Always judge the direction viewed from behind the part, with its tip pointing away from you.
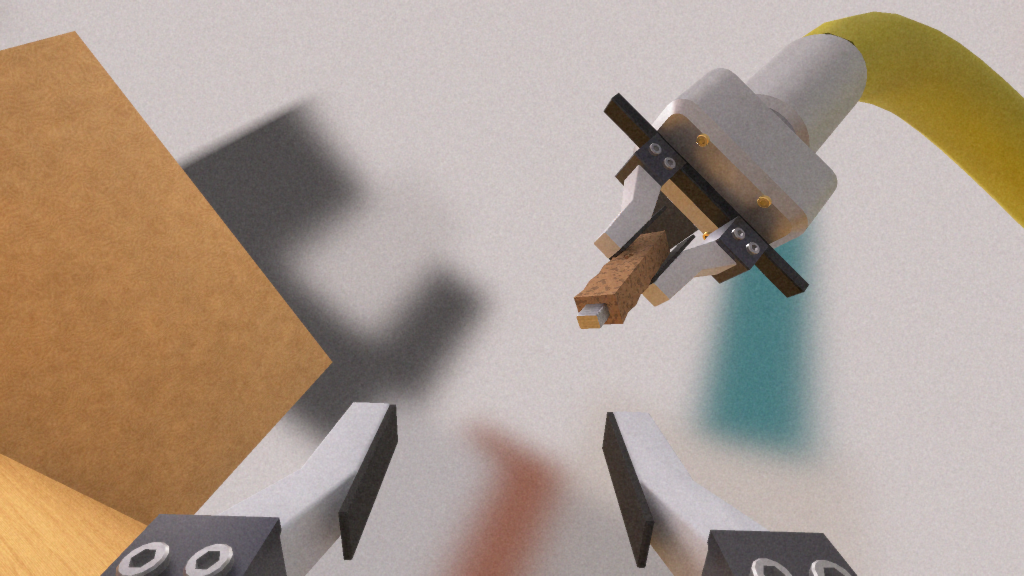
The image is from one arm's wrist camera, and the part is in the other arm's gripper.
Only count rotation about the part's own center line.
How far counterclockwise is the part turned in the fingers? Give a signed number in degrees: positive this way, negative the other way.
+30.7
